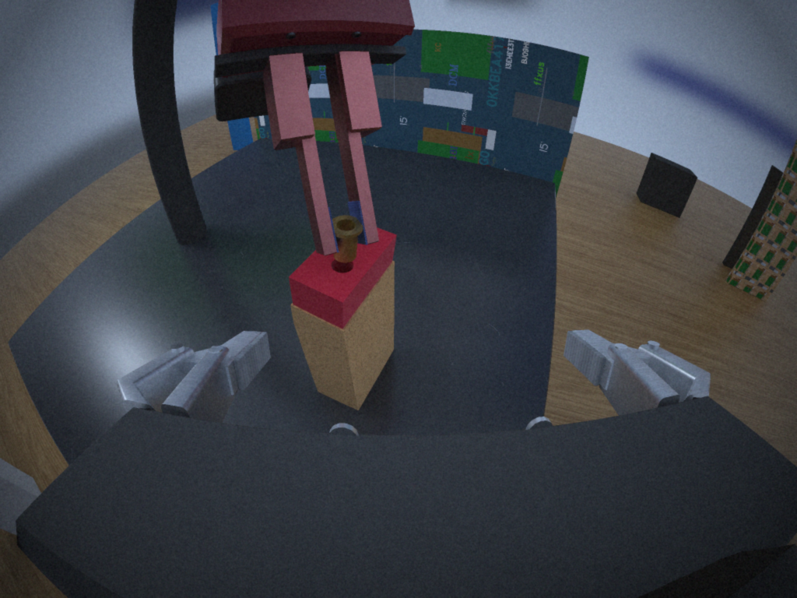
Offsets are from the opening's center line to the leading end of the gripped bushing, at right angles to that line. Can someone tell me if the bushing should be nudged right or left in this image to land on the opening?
It should be nudged left.
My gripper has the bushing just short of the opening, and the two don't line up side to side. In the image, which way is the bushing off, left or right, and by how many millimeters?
Right, 1.2 mm
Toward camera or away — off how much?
2.5 mm toward the camera.
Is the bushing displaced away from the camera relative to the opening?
No
